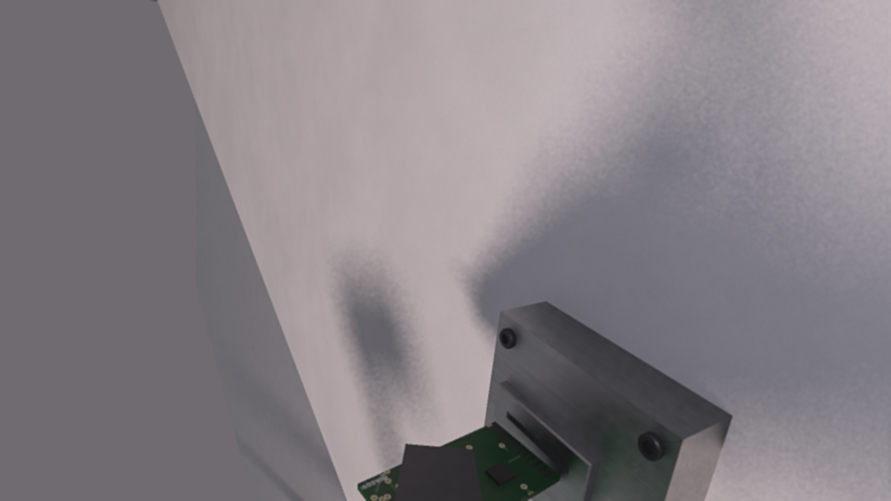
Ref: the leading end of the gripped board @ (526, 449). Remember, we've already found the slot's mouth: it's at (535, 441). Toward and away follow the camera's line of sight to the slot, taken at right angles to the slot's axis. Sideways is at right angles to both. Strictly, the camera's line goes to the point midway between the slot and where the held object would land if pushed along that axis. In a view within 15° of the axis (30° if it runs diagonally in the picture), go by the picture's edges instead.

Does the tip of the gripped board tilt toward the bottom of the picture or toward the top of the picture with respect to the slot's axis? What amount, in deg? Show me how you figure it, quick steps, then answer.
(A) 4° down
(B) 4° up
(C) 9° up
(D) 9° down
Tip at (526, 449)
10 mm back along its center line: (497, 463)
If it were straight, that would be at (495, 461)
The difference has a component of 3.1 px toward the bottom of the picture
At about 4.36 px/mm, that's 3.1 / 4.36 = 0.7 mm
Its rear end leans asin(0.7 / 10) = 4° that way, so its tip points toward the top of the picture
=> B
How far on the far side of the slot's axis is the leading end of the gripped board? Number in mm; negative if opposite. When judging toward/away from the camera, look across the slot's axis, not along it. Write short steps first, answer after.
Tip at (526, 449), slot at (535, 441)
Gap along the axis ≈ 1.3 mm
Pushed straight in, it lands at (530, 447)
Its miss has a component of 7.7 px to the far side
Scale that way ≈ 2.25 px/mm
Offset = 7.7 / 2.25 = 3.4 mm
=> 3.4
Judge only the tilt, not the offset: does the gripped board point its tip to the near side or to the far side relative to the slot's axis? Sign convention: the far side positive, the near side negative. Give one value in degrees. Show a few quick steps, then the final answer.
Tip at (526, 449)
10 mm back along its center line: (497, 463)
If it were straight, that would be at (495, 461)
The difference has a component of 1.4 px to the near side
At about 2.11 px/mm, that's 1.4 / 2.11 = 0.7 mm
Its rear end leans asin(0.7 / 10) = 4° that way, so its tip points to the far side
=> 4
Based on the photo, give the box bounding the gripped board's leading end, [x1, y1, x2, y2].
[495, 421, 561, 480]
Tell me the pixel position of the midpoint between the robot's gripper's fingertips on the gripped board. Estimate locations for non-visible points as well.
(436, 472)
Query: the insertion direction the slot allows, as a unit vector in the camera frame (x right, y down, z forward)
[0.84, -0.11, 0.53]
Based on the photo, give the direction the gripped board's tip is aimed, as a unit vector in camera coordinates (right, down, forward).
[0.79, -0.14, 0.60]
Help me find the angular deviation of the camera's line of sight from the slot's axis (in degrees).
54°
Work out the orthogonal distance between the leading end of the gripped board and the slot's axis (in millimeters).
3.5 mm
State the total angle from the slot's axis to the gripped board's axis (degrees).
6°
